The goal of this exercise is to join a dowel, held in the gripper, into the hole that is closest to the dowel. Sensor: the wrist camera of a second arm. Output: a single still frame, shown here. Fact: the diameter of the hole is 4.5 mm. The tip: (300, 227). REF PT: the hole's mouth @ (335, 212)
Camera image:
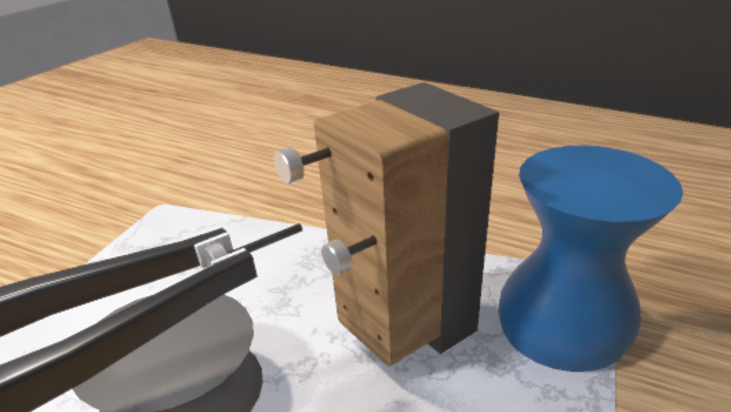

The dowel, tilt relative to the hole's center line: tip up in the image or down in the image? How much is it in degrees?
0°
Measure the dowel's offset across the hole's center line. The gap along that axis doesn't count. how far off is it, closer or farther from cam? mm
farther, 3 mm
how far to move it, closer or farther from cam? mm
closer, 3 mm
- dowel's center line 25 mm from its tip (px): (253, 246)
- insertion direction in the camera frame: [0.76, -0.42, 0.50]
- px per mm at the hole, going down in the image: 2.1
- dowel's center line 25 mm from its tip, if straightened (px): (253, 246)
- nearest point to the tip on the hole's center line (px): (302, 225)
